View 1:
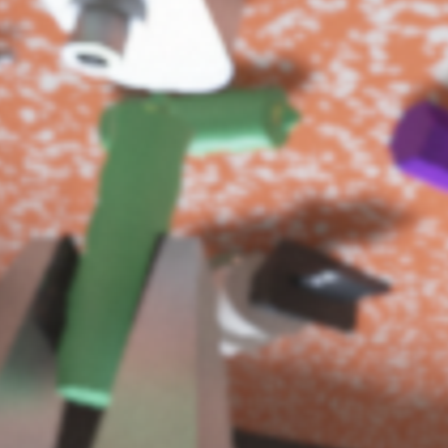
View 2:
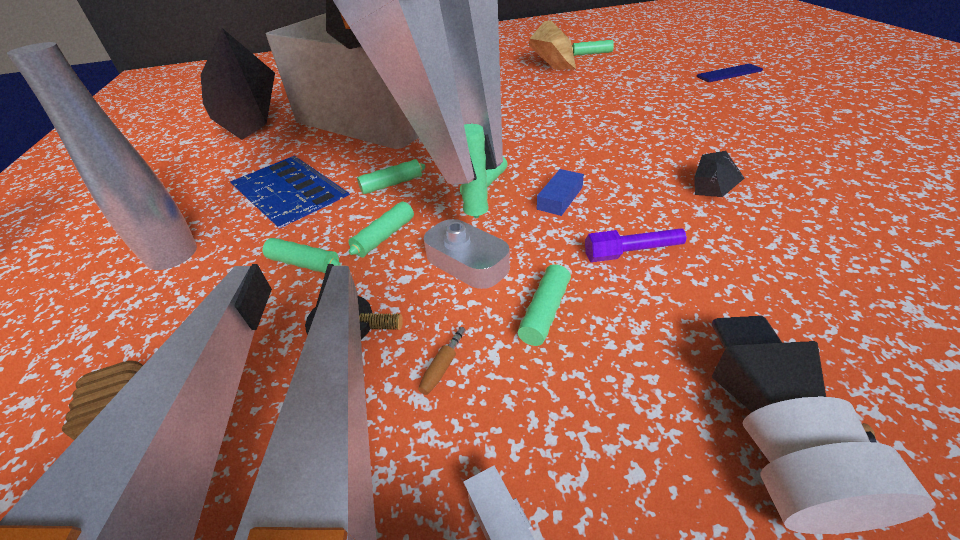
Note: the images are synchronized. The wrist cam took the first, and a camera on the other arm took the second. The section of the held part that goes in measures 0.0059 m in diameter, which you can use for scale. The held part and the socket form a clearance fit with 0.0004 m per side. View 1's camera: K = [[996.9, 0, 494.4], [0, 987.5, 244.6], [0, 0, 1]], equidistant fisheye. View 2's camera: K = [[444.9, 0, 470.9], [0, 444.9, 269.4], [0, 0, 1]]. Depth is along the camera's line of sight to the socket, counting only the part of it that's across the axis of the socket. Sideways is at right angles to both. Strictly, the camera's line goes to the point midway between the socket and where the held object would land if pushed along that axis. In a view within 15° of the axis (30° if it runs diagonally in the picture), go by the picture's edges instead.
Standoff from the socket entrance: 2.7 mm
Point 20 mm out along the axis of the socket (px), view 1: [60, 177]
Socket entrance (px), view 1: [92, 60]
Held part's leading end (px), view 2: [476, 216]
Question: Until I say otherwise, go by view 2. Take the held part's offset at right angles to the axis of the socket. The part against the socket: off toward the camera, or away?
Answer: away
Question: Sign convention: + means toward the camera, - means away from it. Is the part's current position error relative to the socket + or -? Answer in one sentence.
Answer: The error is -.
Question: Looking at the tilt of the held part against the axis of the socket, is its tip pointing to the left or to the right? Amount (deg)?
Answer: 0°
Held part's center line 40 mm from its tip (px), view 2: [471, 146]
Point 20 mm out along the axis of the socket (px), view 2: [451, 194]
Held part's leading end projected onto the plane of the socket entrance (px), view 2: [476, 221]
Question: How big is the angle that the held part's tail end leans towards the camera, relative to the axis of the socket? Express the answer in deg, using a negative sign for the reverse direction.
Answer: 0
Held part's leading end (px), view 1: [161, 95]
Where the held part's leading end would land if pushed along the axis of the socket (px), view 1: [165, 80]
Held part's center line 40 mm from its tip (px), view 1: [106, 342]
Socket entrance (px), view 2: [455, 227]
